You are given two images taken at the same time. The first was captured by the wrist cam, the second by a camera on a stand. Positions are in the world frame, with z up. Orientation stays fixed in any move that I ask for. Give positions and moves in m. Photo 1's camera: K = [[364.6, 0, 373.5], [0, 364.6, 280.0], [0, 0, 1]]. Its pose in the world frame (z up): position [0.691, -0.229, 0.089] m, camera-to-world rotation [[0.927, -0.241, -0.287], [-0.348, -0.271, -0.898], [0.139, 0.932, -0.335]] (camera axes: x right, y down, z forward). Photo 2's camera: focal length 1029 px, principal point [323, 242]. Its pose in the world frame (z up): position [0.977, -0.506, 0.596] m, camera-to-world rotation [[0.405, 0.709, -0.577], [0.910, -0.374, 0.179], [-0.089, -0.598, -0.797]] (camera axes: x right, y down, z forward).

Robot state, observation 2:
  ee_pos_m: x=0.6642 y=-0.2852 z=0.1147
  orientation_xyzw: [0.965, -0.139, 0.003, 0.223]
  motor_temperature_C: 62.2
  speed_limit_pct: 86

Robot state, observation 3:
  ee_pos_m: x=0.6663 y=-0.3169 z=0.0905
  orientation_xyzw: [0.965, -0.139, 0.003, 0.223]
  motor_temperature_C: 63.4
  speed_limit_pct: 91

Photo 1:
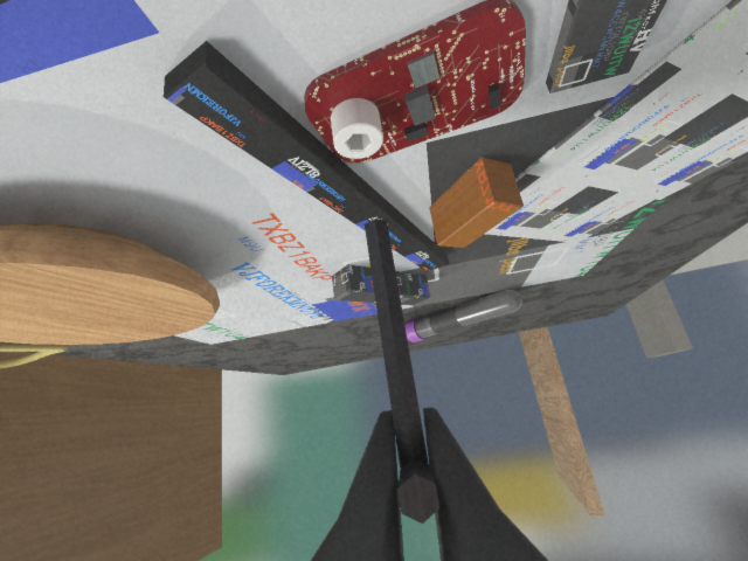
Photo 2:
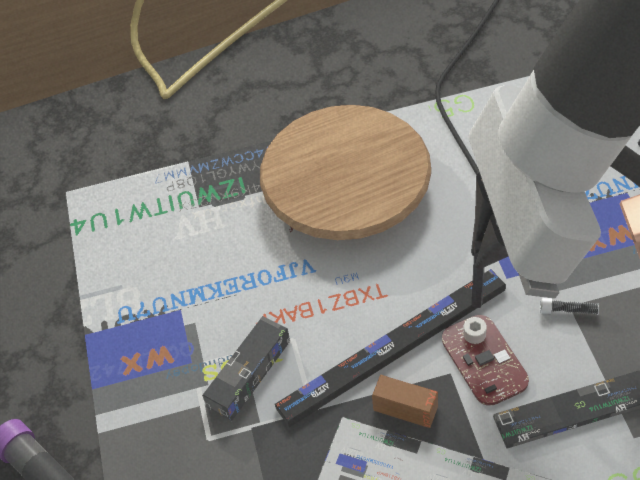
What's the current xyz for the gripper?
x=0.6663 y=-0.3169 z=0.0905
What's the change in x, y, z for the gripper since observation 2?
x=0.0021 y=-0.0317 z=-0.0242
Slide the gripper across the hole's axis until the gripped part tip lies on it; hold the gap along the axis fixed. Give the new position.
x=0.6652 y=-0.3166 z=0.0905
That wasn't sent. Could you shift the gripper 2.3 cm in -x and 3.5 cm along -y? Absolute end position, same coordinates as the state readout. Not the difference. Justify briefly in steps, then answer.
Now at x=0.6663 y=-0.3169 z=0.0905
Move by x=-0.0230 y=-0.0350 z=0.0000
x: 0.6663 - 0.0230 = 0.6433
y: -0.3169 - 0.0350 = -0.3519
z: 0.0905 + 0.0000 = 0.0905
Answer: x=0.6433 y=-0.3519 z=0.0905
